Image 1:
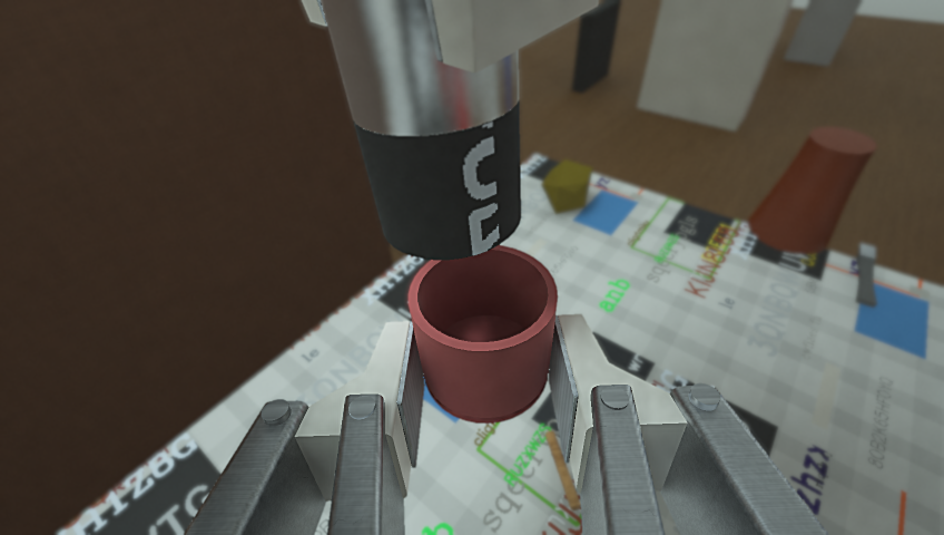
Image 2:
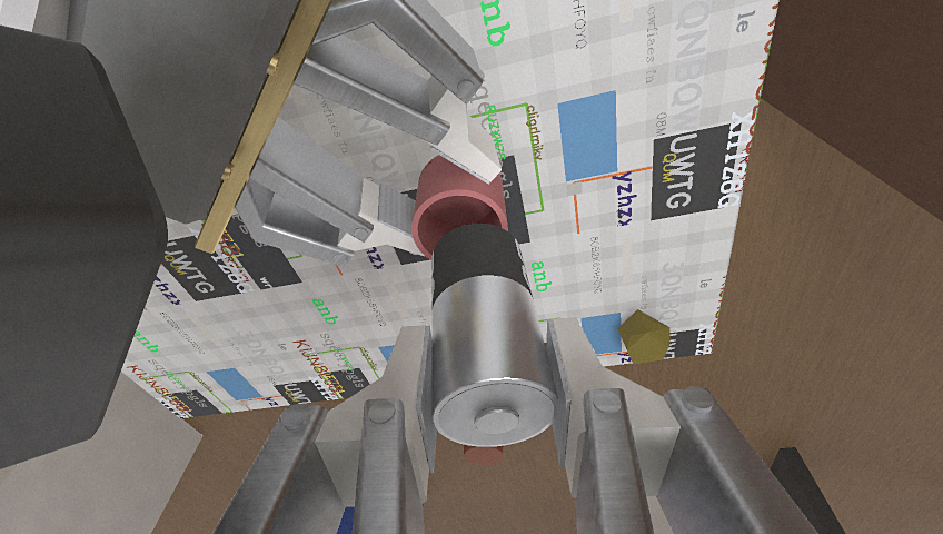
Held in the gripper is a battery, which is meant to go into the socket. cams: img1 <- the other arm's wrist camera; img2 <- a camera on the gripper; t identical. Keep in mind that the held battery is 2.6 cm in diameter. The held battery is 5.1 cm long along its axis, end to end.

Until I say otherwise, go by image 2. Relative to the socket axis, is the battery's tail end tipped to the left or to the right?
right

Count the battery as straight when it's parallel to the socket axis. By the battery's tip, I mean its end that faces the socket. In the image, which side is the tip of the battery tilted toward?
Left

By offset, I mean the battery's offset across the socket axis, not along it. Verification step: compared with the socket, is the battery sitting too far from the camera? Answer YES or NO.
NO

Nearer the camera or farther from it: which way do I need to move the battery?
Farther from it.

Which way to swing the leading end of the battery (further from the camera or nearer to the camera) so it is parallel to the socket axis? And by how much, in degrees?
0°
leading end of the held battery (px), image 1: [451, 218]
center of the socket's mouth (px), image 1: [482, 290]
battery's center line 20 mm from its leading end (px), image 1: [436, 111]
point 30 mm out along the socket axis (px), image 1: [476, 159]
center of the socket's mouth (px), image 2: [459, 231]
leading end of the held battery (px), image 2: [476, 259]
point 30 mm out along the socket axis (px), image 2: [458, 297]
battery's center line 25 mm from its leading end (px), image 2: [484, 324]
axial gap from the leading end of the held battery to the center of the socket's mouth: 16.9 mm
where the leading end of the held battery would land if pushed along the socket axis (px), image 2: [475, 225]
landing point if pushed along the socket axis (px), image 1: [458, 283]

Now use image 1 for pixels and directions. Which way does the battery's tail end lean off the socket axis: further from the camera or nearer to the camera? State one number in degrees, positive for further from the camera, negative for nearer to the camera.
+3
